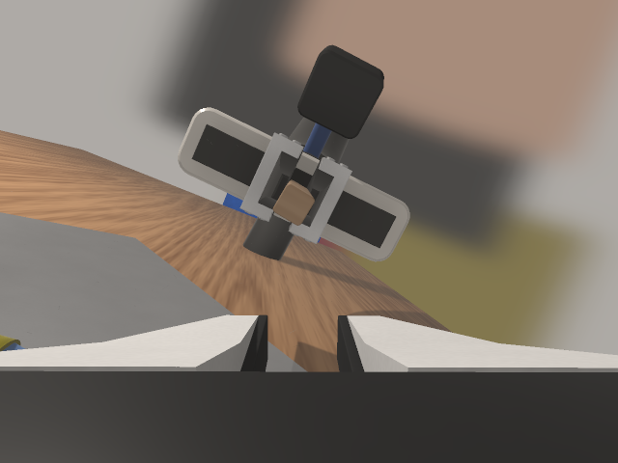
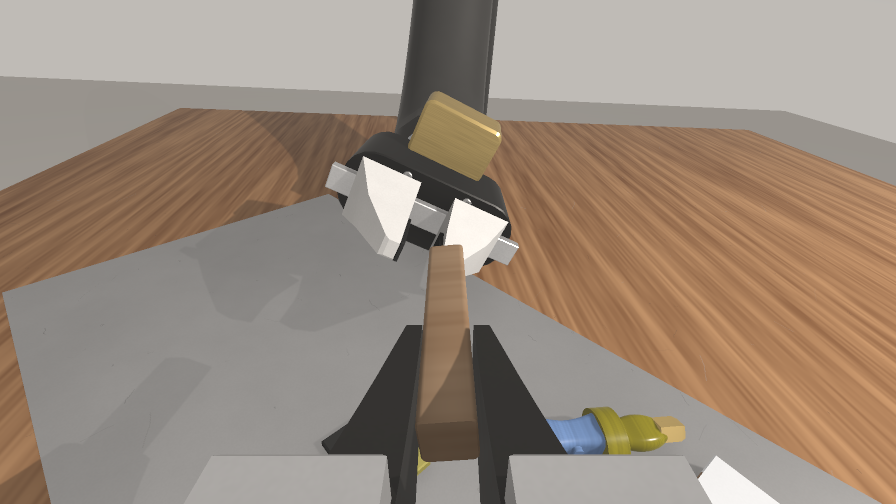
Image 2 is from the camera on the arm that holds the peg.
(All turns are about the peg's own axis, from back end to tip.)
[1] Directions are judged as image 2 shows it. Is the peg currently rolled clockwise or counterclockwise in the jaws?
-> Counterclockwise

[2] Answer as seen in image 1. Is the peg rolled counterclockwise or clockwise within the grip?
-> Clockwise

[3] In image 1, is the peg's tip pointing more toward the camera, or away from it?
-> Toward

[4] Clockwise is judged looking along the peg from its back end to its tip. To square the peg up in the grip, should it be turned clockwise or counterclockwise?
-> Clockwise
